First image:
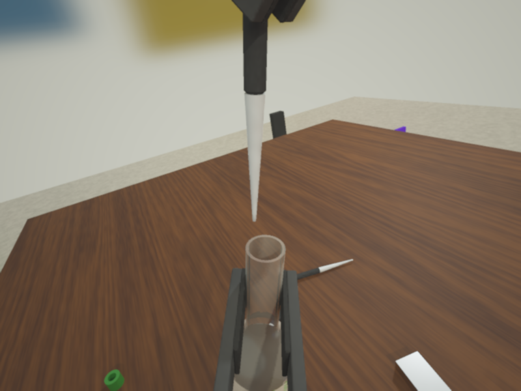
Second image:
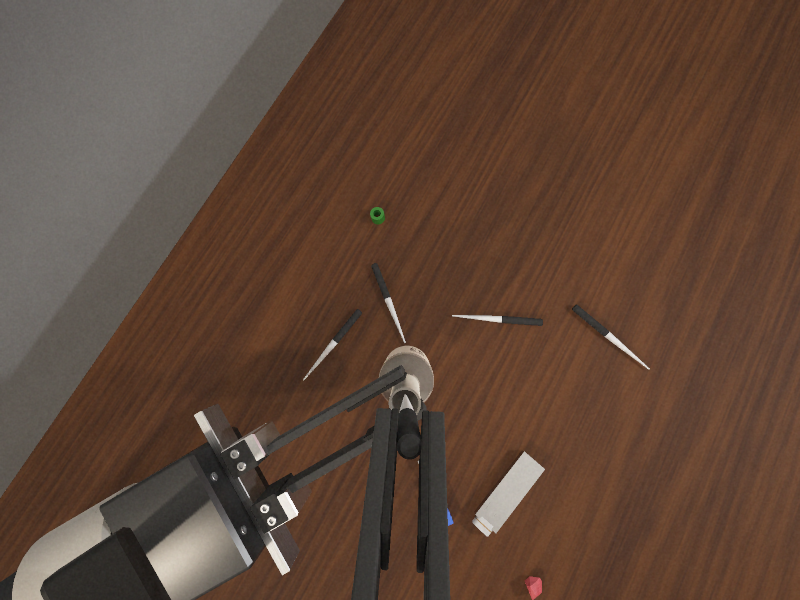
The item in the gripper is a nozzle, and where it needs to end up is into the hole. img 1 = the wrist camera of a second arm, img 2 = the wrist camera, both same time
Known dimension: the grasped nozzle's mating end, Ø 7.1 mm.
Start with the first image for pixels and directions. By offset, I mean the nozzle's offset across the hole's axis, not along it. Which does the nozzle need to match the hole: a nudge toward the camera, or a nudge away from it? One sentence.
It needs a nudge toward the camera.
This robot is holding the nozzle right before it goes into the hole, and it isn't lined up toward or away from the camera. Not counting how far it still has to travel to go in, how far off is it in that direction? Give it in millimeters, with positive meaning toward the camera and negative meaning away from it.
-3.7 mm
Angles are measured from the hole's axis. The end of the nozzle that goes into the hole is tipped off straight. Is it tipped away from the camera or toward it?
toward
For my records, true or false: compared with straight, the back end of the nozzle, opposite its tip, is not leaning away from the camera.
False
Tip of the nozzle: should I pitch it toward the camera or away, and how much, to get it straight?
Away, 2°
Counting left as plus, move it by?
-5.1 mm
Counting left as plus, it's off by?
5.1 mm
